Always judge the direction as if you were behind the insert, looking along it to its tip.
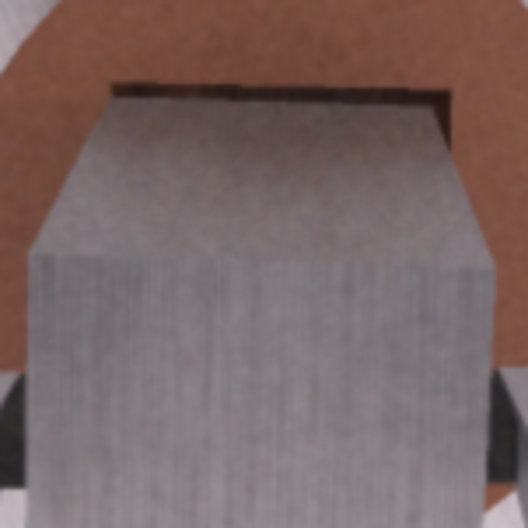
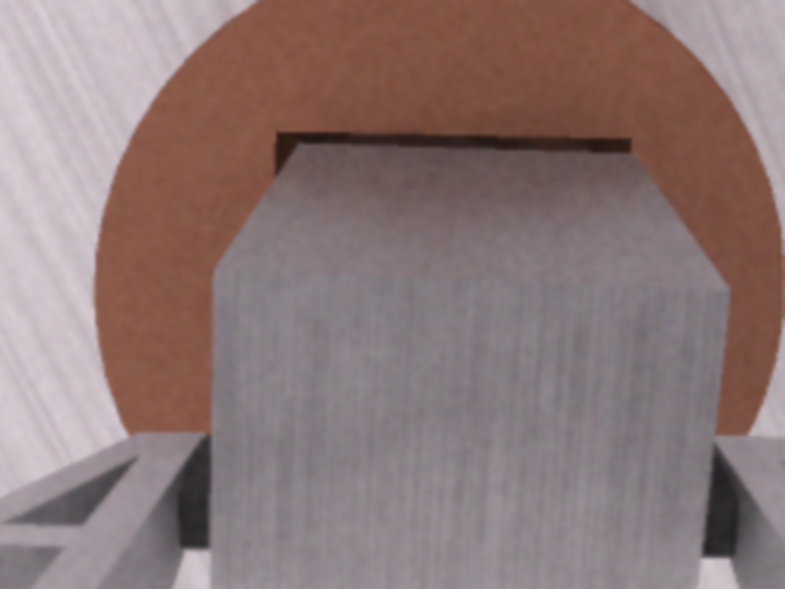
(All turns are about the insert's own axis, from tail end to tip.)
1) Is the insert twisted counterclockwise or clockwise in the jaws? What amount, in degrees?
3° clockwise

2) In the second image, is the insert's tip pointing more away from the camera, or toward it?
away

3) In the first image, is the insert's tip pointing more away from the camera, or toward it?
away
